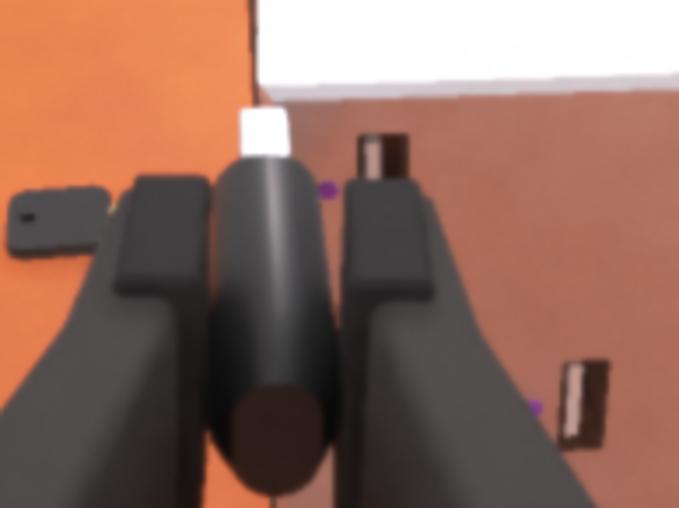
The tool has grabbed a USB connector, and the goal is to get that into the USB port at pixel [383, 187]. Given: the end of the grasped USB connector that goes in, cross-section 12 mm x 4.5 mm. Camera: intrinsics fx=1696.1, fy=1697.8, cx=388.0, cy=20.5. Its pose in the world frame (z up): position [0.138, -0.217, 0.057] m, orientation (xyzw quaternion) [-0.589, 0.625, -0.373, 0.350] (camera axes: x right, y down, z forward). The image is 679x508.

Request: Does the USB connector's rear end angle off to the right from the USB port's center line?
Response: yes
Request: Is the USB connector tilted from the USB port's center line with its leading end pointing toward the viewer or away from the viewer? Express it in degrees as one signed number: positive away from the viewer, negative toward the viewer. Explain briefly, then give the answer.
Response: If it were straight, the USB connector would be seen about 33° from end-on
It's seen about 26° from end-on
Its rear end leans 33 - 26 = 7° toward the viewer, so its leading end points away from the viewer
Final answer: +7
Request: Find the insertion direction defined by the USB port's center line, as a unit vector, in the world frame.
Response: [1.00, 0.00, 0.00]
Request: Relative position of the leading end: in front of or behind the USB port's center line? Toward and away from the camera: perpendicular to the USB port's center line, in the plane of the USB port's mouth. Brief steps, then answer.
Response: Leading end at (261, 166), USB port at (383, 187)
Gap along the axis ≈ 2.5 mm
Pushed straight in, it lands at (261, 151)
Its miss has a component of 42.2 px toward the viewer
Scale that way ≈ 8.53 px/mm
Offset = 42.2 / 8.53 = 4.9 mm
Final answer: in front
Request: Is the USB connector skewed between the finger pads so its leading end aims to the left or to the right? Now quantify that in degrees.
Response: 3° left
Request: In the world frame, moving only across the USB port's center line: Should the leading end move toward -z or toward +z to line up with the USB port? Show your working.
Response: Move to the right ≈ 11.8 mm, along [0.00, -1.00, 0.02]
Move away from the viewer ≈ 4.9 mm, along [0.00, -0.02, -1.00]
z: 11.8 × 0.02 + 4.9 × -1.0 = -4.7 mm
Final answer: -z
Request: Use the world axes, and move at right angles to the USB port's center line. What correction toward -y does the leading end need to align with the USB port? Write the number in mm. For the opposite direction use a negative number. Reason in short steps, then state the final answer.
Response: Move to the right ≈ 11.8 mm, along [0.00, -1.00, 0.02]
Move away from the viewer ≈ 4.9 mm, along [0.00, -0.02, -1.00]
y: 11.8 × -1.0 + 4.9 × -0.02 = -11.9 mm
Final answer: +11.9
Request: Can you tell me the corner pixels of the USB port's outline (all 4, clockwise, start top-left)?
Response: (356, 134), (409, 132), (408, 239), (357, 241)
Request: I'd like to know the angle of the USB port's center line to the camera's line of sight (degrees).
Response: 34
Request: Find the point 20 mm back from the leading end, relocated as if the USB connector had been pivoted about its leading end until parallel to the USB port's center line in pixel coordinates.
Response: (260, 294)
